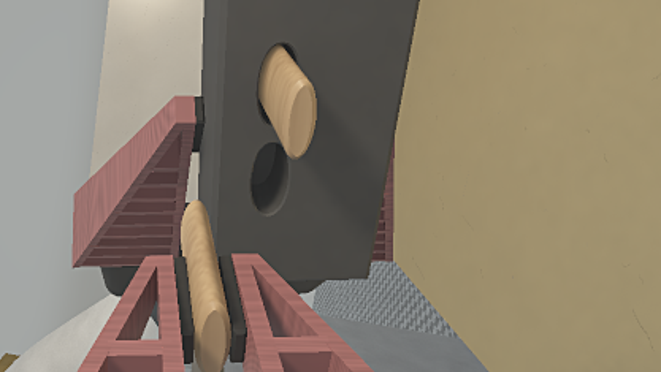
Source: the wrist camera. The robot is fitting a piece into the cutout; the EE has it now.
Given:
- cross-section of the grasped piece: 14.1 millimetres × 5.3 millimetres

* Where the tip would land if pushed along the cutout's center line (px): (189,199)
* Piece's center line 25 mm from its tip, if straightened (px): (209,322)
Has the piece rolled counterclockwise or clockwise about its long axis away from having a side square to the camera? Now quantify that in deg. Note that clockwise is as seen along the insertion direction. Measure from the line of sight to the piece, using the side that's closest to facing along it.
Clockwise, 9°
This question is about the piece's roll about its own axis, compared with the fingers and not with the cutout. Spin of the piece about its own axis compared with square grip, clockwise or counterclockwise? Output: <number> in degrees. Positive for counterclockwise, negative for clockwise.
0
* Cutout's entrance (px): (270,180)
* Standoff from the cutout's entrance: 11.5 mm
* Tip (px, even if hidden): (194,230)
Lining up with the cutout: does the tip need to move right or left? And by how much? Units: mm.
Right, 16.4 mm
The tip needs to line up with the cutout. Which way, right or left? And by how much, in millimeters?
Right, 16.4 mm
